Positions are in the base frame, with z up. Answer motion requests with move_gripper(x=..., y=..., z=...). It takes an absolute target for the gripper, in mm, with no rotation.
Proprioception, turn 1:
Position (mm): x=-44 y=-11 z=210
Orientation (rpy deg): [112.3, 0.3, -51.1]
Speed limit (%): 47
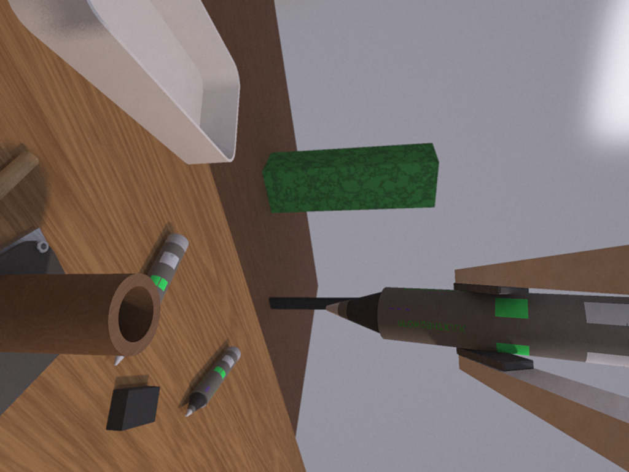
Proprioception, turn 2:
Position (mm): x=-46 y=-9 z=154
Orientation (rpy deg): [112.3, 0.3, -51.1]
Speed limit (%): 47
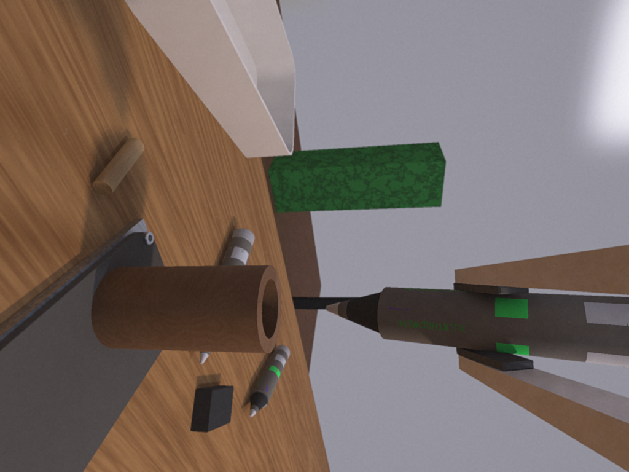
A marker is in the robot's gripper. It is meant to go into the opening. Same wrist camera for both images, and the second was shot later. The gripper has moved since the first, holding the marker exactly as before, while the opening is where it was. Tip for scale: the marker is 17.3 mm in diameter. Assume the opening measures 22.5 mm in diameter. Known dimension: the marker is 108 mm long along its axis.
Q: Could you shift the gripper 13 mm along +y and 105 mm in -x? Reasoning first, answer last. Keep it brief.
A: Now at x=-46 y=-9 z=154
Move by x=-105 y=13 z=0
x: -46 - 105 = -151
y: -9 + 13 = 4
z: 154 + 0 = 154
Answer: move_gripper(x=-151, y=4, z=154)
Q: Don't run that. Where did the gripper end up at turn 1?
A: x=-44 y=-11 z=210
